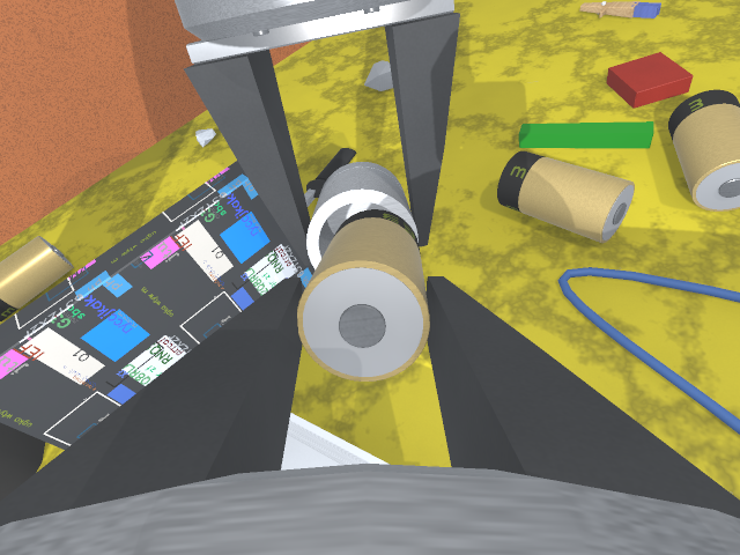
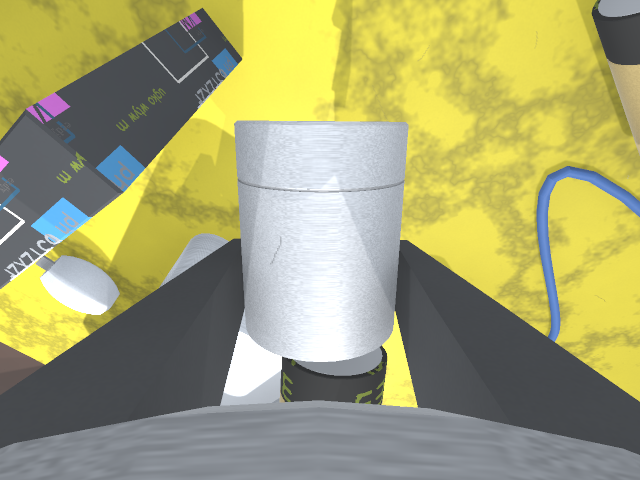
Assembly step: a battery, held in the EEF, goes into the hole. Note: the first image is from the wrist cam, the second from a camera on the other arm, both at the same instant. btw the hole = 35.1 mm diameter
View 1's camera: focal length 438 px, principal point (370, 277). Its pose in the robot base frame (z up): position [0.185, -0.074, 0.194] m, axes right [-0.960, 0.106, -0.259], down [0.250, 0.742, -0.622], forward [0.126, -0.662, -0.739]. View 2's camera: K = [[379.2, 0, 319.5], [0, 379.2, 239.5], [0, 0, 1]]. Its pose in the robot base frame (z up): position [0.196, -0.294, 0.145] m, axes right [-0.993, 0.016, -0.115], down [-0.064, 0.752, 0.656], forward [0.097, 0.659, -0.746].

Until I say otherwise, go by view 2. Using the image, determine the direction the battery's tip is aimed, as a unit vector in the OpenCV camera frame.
[0.07, -0.98, -0.21]
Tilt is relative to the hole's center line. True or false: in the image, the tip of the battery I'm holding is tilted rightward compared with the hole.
True
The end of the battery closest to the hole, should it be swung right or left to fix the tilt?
It should be swung left.
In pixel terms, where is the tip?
(334, 348)
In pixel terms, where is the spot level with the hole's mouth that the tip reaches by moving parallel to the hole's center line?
(335, 318)
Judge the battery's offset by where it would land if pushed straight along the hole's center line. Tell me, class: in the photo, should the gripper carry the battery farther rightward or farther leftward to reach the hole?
It should carry it farther leftward.
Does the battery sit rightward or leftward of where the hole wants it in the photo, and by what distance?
Rightward, 4.9 mm
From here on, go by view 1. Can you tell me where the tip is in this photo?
(375, 252)
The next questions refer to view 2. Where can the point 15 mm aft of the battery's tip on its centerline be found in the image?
(331, 391)
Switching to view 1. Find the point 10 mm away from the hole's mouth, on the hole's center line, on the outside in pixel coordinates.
(362, 254)
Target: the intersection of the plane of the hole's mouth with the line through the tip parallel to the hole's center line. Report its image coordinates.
(374, 242)
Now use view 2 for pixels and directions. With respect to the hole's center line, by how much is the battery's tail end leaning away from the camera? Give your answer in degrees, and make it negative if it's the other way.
-6
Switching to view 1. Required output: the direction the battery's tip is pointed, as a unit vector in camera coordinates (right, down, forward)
[0.06, -0.34, 0.94]
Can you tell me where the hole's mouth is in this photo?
(362, 244)
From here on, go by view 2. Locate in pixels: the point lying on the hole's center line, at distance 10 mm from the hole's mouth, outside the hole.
(319, 346)
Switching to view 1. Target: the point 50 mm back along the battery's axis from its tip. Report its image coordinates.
(365, 306)
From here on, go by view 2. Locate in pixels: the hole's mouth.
(319, 317)
